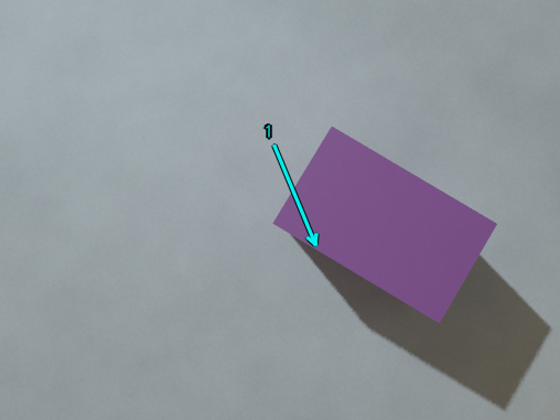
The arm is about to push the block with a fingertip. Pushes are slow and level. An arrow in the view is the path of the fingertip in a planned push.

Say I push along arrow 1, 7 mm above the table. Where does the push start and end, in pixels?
From [274, 145] to [315, 244]

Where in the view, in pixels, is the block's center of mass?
[378, 229]

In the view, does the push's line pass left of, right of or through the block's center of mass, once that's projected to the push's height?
Left of it

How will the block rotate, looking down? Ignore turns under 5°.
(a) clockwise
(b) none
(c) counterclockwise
c
